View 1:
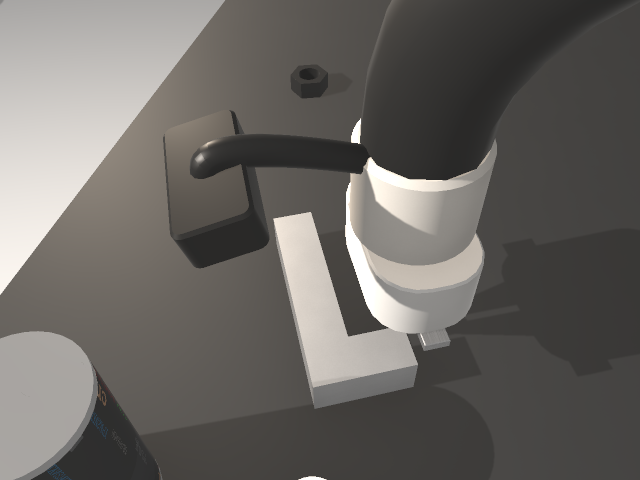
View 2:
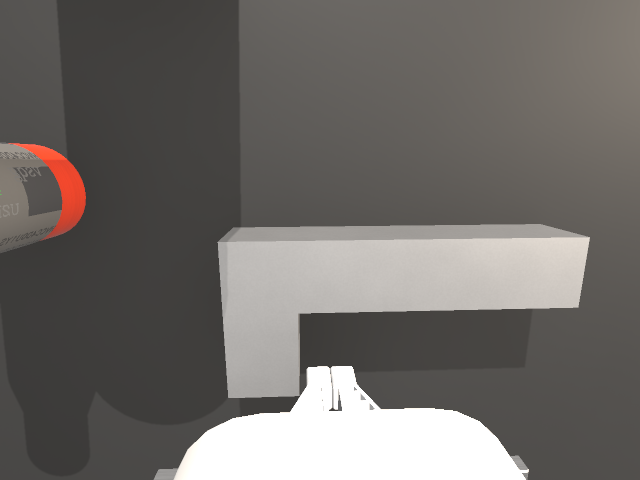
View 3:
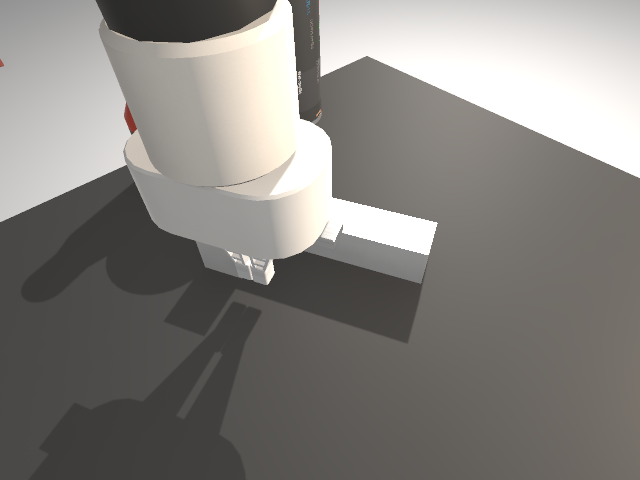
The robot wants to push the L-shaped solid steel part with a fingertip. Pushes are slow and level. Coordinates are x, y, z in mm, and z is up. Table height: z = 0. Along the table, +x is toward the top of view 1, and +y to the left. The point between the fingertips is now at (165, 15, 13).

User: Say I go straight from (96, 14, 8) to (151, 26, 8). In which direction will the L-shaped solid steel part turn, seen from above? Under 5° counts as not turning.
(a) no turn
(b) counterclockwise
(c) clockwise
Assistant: b
